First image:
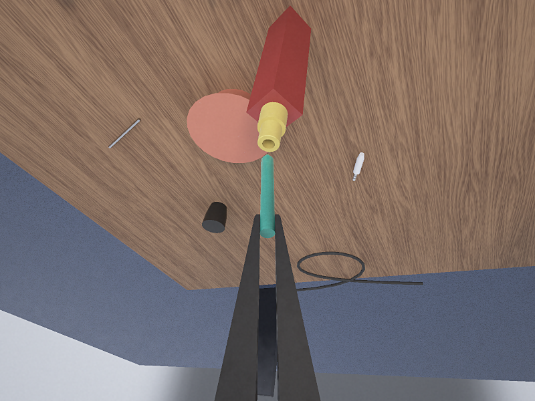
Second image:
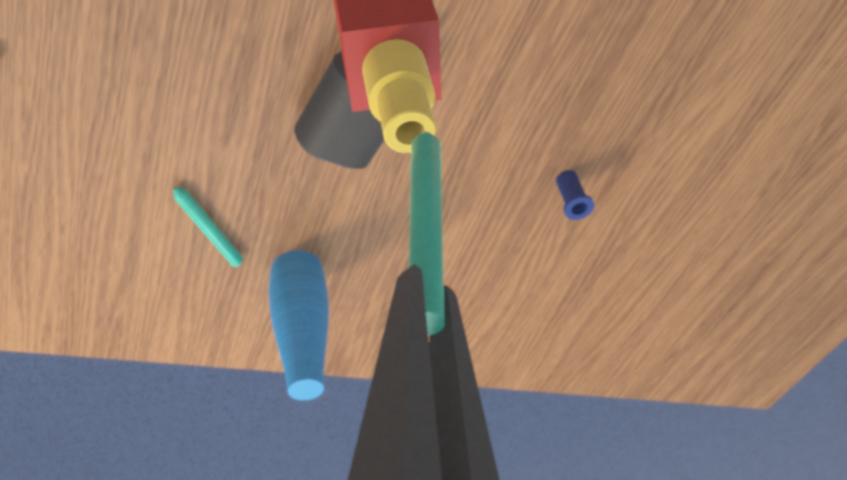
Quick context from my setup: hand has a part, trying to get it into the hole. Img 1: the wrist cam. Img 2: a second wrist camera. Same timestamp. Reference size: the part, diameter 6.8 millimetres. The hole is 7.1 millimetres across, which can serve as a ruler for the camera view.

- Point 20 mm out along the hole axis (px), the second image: [424, 189]
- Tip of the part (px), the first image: [267, 155]
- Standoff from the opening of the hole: 4.9 mm
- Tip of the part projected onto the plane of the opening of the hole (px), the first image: [268, 149]
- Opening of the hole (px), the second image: [410, 133]
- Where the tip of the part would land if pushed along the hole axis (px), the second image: [422, 121]
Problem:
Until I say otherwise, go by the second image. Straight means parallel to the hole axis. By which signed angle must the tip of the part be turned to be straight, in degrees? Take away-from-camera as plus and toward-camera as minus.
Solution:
-2°
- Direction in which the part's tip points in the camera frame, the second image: [0.00, -0.71, 0.70]
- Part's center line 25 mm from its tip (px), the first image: [267, 186]
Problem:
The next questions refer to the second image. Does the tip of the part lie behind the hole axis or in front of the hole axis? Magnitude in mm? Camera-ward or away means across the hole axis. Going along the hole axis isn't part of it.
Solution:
2.4 mm in front
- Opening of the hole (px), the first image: [268, 144]
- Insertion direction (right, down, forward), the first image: [0.13, -0.78, 0.61]
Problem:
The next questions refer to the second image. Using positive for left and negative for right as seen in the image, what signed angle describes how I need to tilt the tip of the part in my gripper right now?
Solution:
9°
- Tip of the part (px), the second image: [426, 134]
